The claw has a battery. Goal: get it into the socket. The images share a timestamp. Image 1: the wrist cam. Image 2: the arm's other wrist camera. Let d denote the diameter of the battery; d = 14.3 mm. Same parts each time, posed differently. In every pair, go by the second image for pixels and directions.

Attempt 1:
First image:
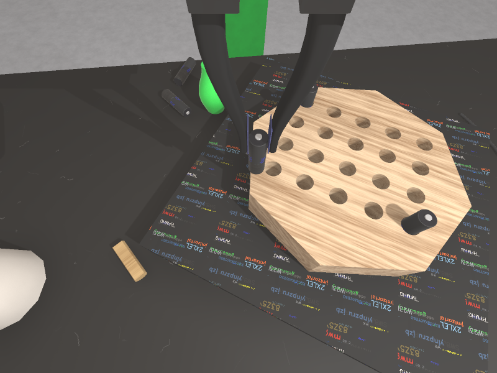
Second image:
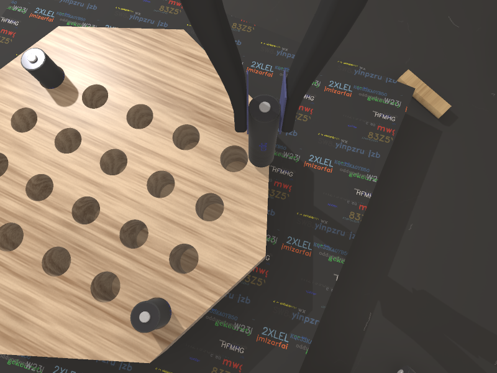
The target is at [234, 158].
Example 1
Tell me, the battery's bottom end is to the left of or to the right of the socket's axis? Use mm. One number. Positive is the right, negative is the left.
15.3
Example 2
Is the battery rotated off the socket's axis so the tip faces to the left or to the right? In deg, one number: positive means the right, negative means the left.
-2
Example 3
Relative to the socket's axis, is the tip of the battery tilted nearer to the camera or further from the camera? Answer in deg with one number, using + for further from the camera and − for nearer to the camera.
-6
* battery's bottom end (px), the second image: [261, 155]

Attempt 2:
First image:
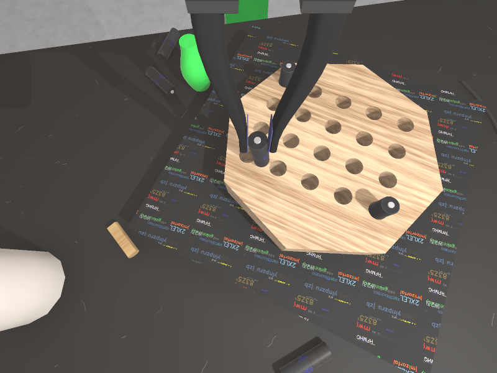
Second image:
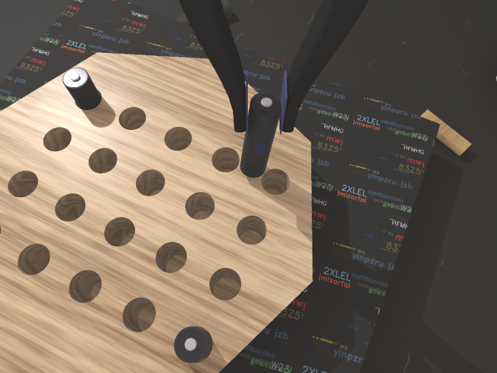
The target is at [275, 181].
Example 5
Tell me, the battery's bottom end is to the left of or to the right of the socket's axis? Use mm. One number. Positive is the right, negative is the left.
-13.6
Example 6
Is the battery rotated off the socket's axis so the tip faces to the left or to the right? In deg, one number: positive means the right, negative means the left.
-4
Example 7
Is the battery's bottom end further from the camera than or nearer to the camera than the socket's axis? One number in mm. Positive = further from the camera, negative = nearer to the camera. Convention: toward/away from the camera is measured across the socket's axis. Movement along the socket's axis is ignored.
4.7
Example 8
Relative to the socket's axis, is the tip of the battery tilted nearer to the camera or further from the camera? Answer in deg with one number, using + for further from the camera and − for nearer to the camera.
-9
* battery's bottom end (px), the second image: [252, 167]

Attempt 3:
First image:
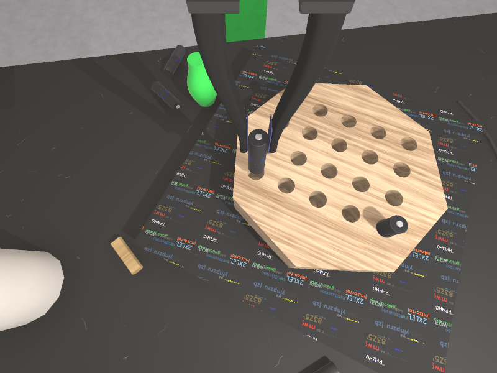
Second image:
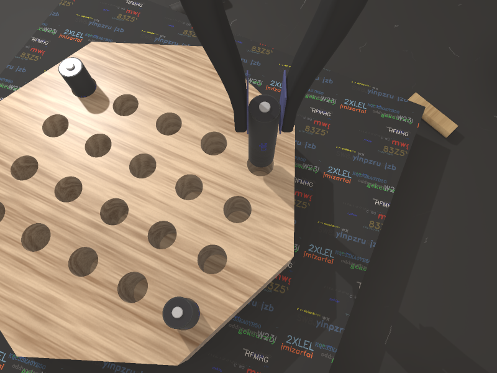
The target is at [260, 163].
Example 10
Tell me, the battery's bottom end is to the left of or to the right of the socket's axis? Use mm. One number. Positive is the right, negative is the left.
0.0
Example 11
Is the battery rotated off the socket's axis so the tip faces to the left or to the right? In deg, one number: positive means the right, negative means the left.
0
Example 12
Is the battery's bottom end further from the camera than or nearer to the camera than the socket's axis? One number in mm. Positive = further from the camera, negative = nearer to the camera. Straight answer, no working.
0.0
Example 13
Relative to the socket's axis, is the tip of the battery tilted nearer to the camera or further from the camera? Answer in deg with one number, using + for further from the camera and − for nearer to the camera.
0
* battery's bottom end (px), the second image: [261, 155]

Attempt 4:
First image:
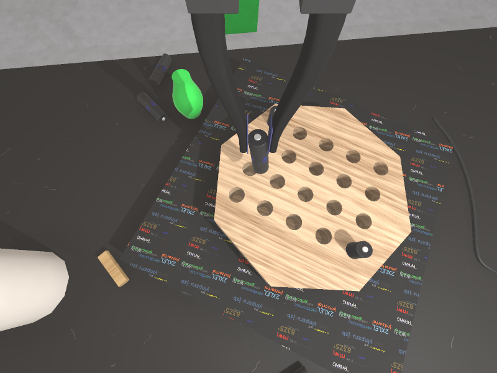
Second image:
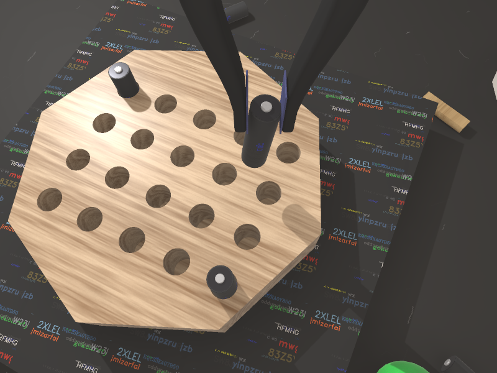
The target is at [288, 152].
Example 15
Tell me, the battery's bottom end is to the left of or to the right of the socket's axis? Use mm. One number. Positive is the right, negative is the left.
-20.5
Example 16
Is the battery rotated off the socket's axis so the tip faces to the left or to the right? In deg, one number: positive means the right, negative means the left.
-8
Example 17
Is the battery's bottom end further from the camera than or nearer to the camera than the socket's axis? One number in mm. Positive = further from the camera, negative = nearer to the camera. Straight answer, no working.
-19.4
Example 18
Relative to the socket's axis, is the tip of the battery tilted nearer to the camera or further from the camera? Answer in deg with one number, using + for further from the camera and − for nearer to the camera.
2
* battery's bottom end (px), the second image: [253, 156]
